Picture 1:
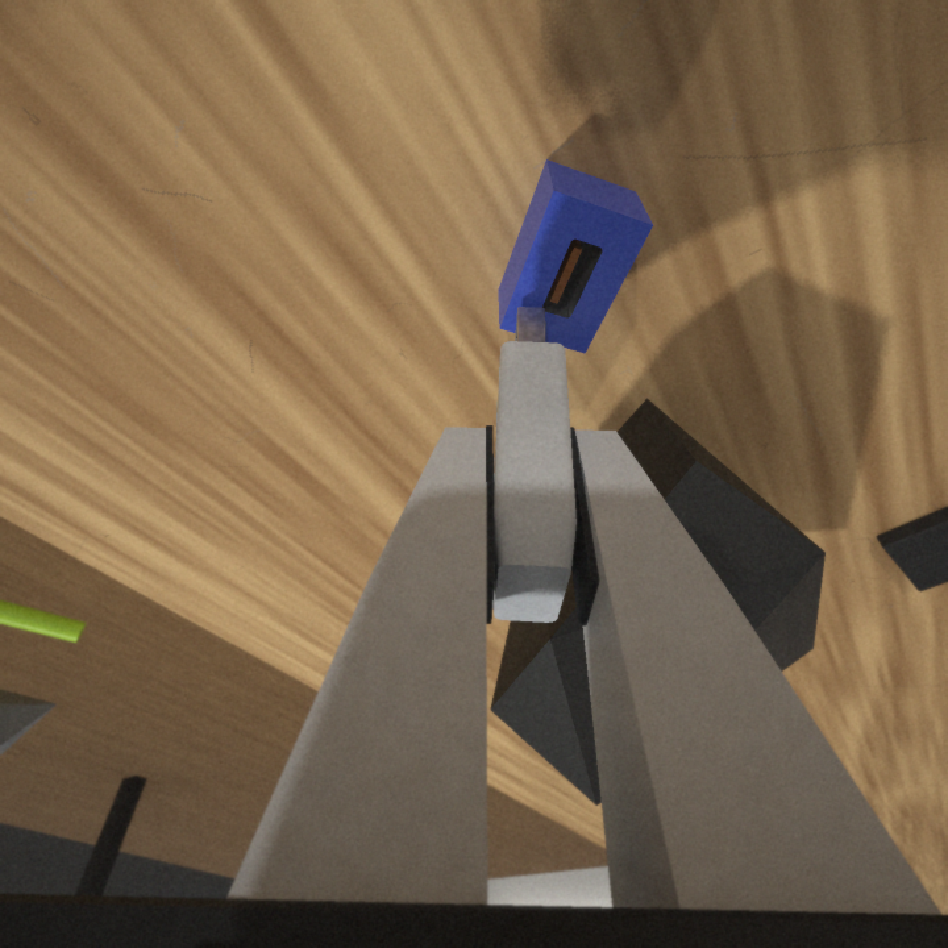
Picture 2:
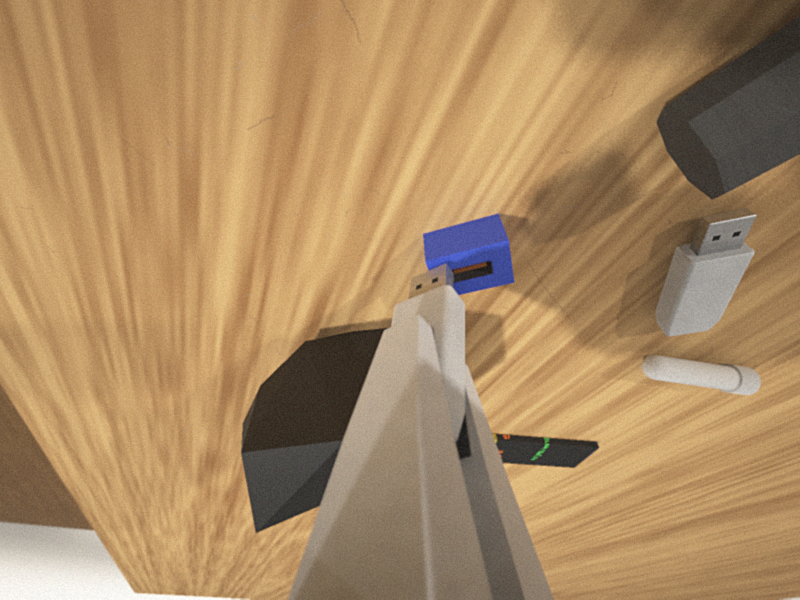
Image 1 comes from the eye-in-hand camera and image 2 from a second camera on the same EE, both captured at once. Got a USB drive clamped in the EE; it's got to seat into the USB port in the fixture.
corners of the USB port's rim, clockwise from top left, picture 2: [447, 270], [491, 260], [494, 273], [451, 283]
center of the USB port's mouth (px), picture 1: [571, 280]
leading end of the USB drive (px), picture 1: [528, 335]

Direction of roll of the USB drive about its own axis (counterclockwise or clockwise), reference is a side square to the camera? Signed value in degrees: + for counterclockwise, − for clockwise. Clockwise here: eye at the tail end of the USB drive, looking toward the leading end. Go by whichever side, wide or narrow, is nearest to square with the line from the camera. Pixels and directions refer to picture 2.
35
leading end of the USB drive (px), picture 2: [432, 275]
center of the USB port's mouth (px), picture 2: [471, 272]
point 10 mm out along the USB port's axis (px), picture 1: [578, 311]
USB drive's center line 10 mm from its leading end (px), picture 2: [429, 299]
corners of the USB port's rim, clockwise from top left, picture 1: [572, 237], [604, 248], [569, 318], [540, 310]
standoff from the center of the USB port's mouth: 0.9 mm
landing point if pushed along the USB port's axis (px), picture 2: [432, 273]
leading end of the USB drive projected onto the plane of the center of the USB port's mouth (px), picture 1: [528, 332]

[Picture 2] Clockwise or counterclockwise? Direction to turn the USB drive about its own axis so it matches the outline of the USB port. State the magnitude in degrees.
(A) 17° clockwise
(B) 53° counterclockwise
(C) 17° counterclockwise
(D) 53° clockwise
A

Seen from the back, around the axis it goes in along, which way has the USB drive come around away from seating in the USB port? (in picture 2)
Counterclockwise
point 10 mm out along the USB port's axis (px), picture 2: [476, 295]

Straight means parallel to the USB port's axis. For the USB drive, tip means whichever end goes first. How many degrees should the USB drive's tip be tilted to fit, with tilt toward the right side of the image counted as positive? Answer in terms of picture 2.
-8°
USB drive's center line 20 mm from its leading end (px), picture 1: [528, 420]

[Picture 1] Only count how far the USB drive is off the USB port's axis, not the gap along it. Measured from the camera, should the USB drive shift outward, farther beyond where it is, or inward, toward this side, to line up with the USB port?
Inward

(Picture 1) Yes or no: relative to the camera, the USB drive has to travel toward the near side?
Yes
